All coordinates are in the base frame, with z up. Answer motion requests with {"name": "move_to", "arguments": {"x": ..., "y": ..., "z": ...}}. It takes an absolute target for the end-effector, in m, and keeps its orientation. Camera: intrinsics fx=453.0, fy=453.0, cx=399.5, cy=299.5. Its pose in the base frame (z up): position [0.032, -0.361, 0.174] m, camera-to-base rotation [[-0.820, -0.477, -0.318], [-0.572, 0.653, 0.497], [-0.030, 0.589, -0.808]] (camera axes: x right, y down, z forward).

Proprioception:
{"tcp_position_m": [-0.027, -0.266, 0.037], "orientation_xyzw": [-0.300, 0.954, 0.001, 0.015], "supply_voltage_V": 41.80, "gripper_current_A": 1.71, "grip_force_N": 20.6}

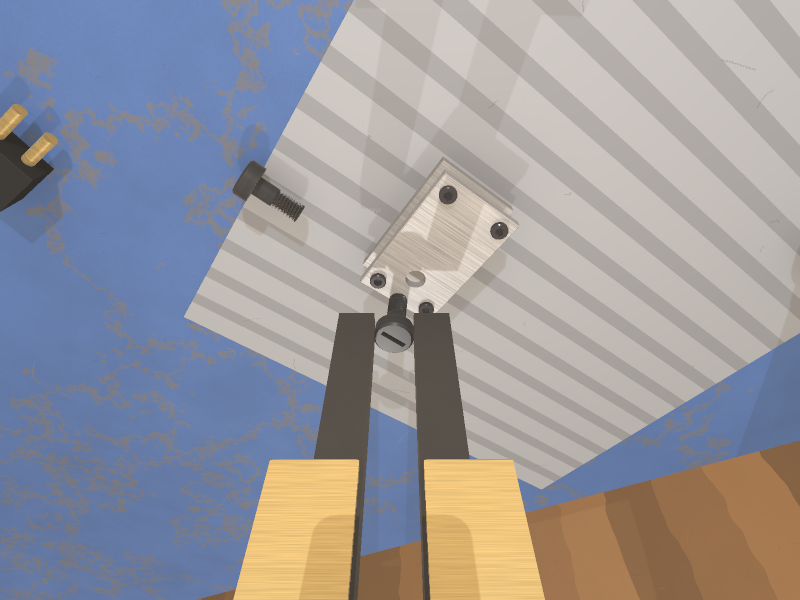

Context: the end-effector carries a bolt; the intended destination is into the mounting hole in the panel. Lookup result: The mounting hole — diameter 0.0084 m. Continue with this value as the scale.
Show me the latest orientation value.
[-0.300, 0.954, 0.001, 0.015]

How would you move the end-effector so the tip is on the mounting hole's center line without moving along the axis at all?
{"name": "move_to", "arguments": {"x": -0.027, "y": -0.279, "z": 0.037}}
